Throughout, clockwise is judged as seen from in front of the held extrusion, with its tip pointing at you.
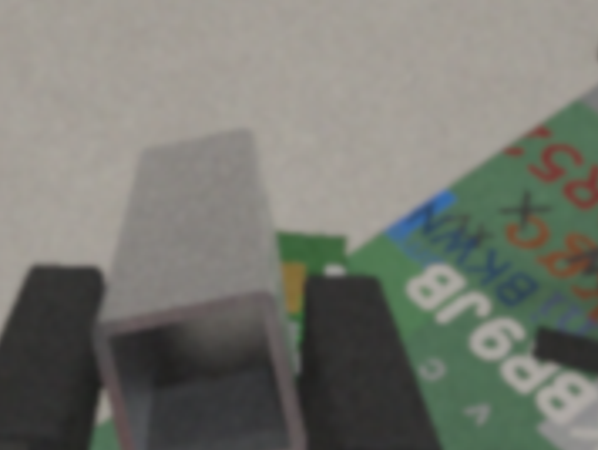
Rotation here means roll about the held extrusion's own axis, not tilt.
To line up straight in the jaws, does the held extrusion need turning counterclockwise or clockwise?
counterclockwise

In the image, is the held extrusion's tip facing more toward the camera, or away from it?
away

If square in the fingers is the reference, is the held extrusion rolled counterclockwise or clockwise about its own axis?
clockwise
